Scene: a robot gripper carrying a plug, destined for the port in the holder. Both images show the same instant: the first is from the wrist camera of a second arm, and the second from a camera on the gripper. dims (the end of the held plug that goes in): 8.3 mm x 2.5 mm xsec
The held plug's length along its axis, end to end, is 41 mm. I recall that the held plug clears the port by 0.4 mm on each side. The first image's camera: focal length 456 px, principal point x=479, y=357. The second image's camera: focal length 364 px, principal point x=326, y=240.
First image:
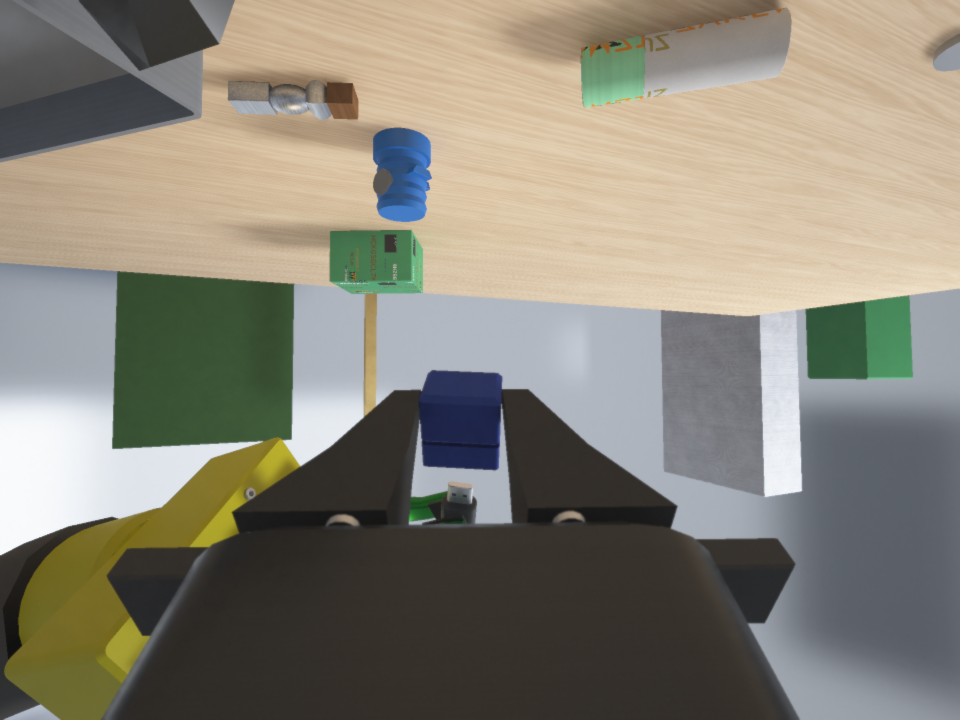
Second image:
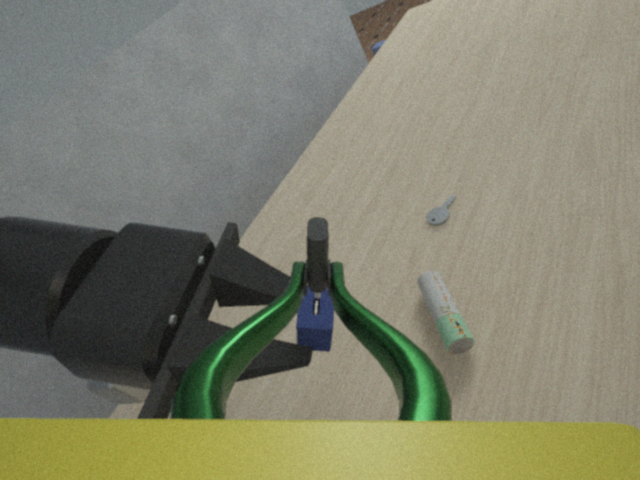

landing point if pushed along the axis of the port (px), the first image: x=460, y=449
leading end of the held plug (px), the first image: x=460, y=484
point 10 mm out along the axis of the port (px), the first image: x=463, y=474
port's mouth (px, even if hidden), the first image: x=463, y=450
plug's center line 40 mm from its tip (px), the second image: x=317, y=229
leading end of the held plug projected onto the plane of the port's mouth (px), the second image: x=316, y=308
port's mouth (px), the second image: x=316, y=306
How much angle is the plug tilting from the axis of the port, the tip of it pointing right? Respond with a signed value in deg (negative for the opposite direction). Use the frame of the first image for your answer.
+4
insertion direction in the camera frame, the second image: [-0.05, 0.67, 0.74]
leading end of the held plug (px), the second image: x=317, y=290
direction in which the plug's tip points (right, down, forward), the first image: [0.07, -0.89, -0.45]
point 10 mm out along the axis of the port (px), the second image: x=316, y=294
